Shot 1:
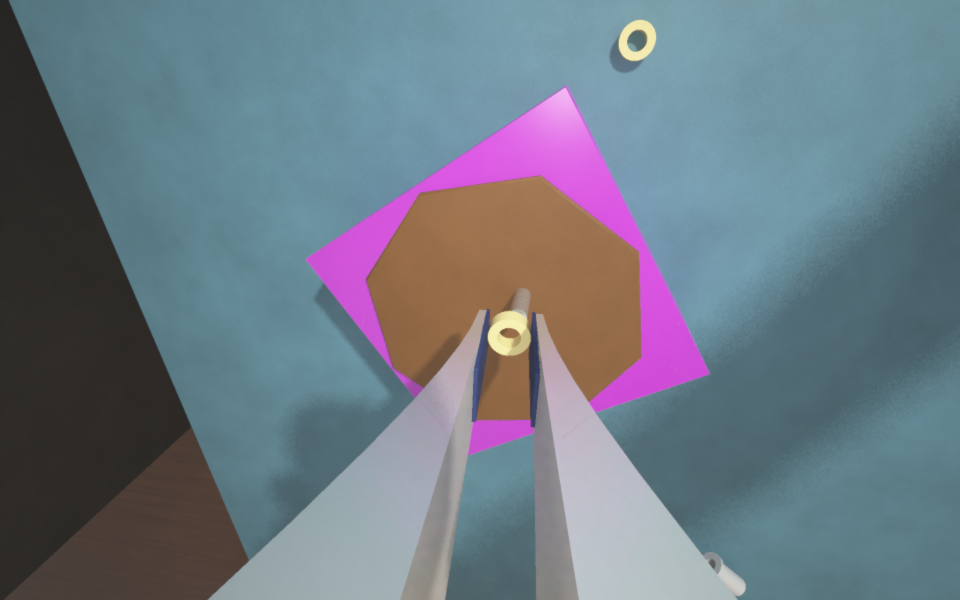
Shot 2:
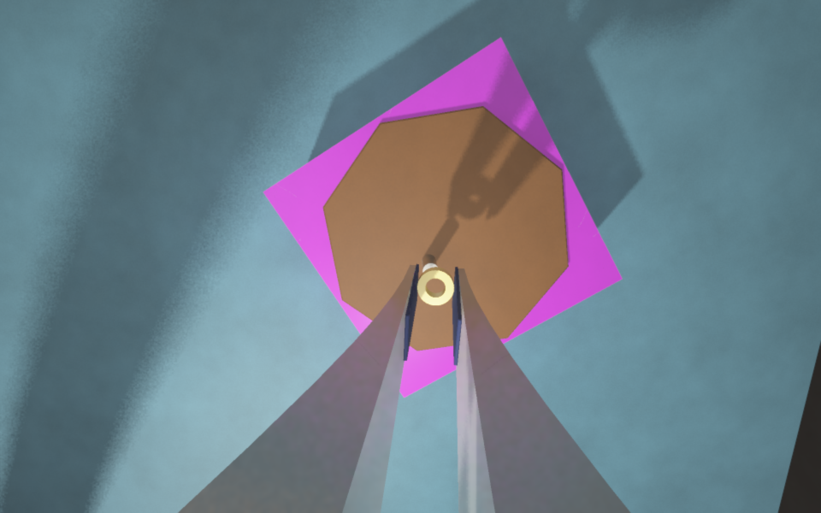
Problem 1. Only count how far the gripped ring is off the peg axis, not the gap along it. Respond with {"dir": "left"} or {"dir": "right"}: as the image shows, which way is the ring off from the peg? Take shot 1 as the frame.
{"dir": "left"}

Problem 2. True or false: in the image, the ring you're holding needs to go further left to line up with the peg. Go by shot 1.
False

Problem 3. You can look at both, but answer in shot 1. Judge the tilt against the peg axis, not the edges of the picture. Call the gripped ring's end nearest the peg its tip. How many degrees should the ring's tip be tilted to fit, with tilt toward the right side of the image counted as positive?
5°

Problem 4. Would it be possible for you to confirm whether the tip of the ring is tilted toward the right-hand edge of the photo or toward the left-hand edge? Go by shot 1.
It is tilted toward the left-hand edge.

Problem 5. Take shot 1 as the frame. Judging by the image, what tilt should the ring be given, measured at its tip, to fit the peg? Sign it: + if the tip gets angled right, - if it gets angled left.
5°

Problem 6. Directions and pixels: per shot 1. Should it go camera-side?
No.

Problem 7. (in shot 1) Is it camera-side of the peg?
Yes.

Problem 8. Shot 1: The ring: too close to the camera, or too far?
Too close
